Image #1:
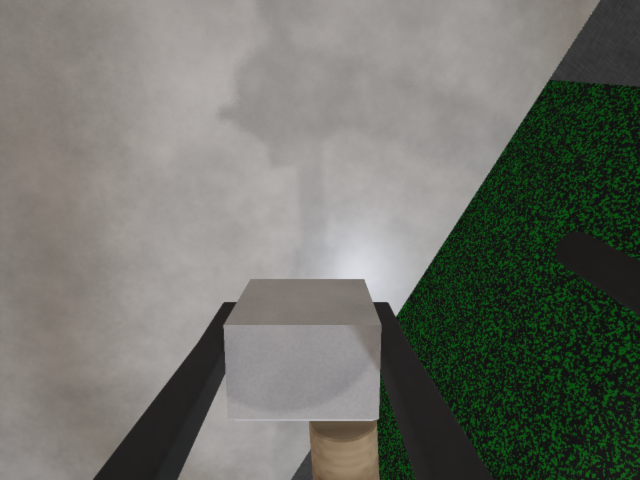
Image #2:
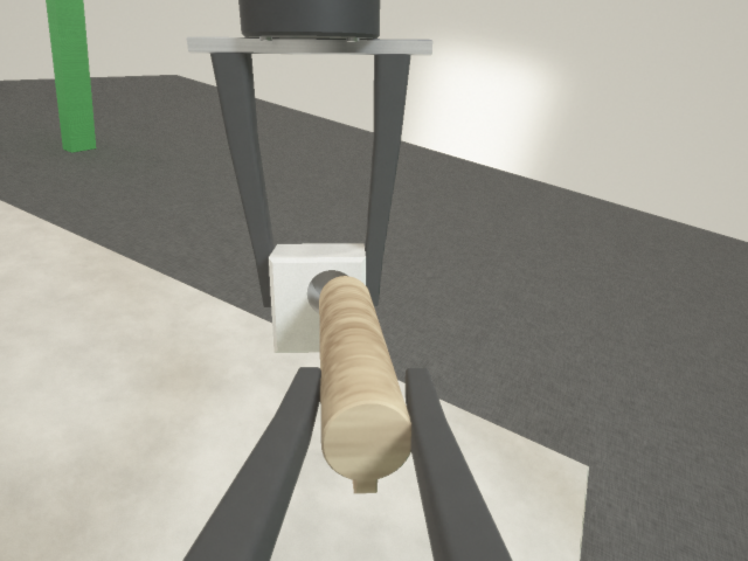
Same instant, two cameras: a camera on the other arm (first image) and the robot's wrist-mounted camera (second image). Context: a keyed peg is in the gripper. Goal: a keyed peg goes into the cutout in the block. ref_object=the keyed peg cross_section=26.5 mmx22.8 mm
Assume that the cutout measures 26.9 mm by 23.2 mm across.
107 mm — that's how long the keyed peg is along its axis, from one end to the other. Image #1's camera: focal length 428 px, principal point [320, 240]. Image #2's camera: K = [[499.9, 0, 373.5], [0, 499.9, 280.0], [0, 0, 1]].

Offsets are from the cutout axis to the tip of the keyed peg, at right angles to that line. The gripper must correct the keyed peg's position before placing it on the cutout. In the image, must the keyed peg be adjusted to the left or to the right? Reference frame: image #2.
To the left
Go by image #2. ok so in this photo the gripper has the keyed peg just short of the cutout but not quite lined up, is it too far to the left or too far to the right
too far to the right
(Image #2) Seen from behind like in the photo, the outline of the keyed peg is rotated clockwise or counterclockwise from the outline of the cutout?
clockwise
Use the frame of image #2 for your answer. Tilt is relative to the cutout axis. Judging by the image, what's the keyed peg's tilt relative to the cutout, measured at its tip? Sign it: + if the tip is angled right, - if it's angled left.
-4°
